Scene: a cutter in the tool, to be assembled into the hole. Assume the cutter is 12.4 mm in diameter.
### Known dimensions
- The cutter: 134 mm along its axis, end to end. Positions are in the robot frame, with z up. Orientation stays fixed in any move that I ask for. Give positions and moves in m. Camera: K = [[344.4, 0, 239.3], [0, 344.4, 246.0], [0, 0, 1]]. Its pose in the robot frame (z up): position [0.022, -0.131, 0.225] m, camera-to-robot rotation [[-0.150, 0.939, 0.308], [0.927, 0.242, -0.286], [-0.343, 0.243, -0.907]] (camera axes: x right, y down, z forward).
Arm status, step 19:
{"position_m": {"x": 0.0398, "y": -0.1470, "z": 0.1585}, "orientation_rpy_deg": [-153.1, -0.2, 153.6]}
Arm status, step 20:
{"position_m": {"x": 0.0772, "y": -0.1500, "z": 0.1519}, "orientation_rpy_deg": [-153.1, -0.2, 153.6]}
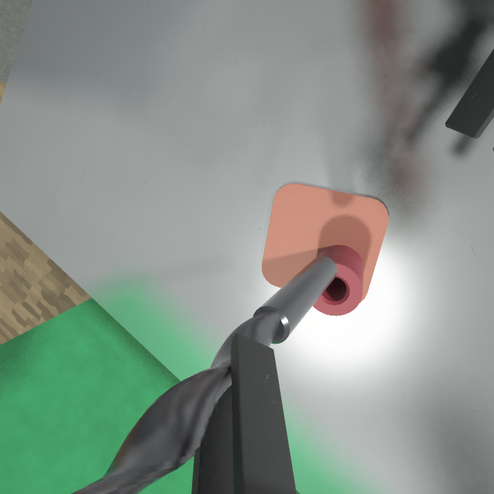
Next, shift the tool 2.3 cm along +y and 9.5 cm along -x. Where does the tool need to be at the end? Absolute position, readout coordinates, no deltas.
{"x": -0.0178, "y": -0.1270, "z": 0.1519}
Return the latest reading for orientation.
[-153.1, -0.2, 153.6]
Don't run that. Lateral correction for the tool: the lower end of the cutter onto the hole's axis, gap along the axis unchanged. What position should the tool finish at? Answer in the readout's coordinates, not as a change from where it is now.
{"x": 0.0924, "y": -0.1440, "z": 0.1519}
